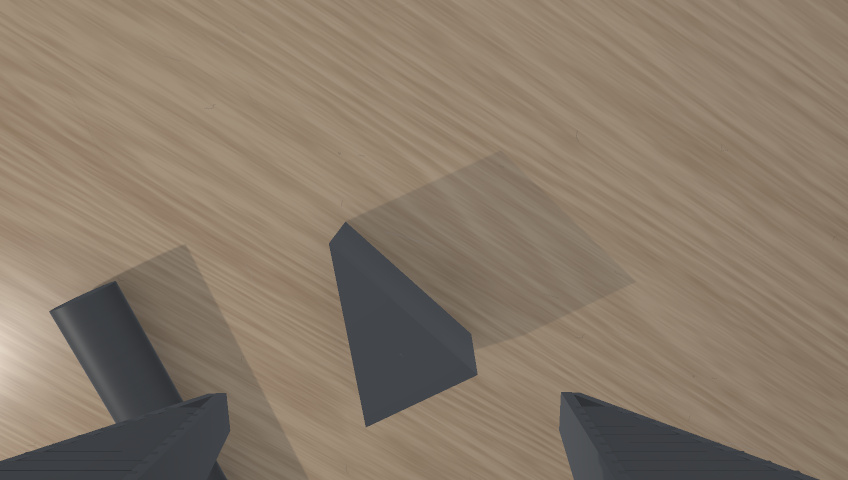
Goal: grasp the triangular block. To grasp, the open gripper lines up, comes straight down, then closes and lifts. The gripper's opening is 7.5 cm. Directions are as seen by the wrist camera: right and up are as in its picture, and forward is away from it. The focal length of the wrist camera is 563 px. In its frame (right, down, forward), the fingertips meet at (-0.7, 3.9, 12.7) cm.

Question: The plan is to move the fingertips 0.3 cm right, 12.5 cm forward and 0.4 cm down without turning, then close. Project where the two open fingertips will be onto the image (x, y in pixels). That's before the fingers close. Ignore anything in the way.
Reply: (330, 335) and (498, 334)

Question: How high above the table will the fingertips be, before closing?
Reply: 2.8 cm

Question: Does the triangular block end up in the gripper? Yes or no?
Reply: Yes

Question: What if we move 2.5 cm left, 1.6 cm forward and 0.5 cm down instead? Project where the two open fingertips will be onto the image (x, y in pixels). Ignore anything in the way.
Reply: (152, 414) and (447, 413)

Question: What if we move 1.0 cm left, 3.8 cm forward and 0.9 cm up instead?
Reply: (238, 343) and (494, 342)

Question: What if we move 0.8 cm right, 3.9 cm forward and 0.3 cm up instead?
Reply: (300, 362) and (554, 361)

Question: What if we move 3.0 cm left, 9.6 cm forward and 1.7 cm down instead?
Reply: (235, 382) and (424, 381)

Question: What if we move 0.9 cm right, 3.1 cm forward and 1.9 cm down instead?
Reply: (298, 445) and (564, 444)

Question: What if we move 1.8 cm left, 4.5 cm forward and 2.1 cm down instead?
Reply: (220, 437) and (465, 437)
